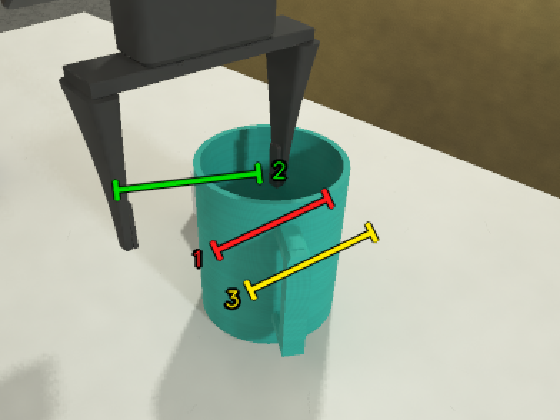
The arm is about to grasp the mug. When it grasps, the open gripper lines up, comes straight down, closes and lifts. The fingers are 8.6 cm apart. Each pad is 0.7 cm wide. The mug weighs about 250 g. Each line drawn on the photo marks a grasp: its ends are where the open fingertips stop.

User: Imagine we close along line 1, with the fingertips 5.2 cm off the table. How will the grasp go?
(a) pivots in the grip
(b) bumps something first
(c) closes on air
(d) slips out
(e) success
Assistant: b
